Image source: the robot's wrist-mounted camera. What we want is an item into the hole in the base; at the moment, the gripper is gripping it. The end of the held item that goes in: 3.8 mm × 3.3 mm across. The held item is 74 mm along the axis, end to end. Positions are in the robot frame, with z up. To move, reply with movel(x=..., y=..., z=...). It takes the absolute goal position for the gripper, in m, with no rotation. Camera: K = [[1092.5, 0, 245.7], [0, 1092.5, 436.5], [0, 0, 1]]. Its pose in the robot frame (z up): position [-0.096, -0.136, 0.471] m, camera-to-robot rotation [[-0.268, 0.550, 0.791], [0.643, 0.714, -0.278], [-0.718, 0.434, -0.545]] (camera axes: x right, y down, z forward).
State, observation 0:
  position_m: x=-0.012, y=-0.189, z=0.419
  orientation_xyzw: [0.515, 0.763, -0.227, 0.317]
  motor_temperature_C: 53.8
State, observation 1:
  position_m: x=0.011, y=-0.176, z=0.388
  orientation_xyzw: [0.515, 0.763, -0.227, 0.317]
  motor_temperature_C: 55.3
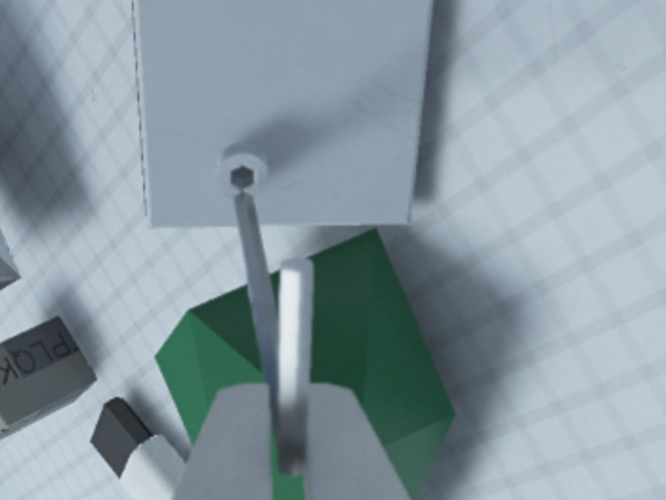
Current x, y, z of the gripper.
x=0.011, y=-0.176, z=0.388
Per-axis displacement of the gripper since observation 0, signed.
x=0.023, y=0.013, z=-0.031
